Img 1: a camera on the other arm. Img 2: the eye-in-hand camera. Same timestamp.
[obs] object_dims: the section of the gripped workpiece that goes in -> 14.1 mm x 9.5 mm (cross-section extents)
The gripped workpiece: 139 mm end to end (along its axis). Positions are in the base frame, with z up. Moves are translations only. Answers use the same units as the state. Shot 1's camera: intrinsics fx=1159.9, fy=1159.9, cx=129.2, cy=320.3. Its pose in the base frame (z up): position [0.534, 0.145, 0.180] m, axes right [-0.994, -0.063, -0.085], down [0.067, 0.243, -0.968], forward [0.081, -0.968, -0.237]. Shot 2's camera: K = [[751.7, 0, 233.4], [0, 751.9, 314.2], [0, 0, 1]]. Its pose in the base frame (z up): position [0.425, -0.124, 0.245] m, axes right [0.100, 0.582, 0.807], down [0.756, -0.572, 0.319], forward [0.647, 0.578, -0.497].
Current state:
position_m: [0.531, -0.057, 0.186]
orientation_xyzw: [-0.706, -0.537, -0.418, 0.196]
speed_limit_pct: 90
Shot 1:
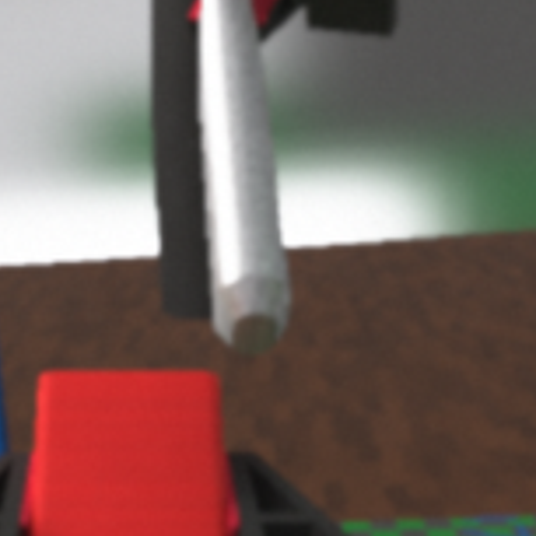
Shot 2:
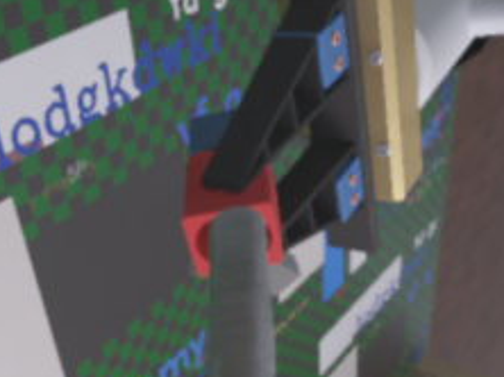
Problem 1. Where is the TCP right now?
[0.531, -0.057, 0.186]
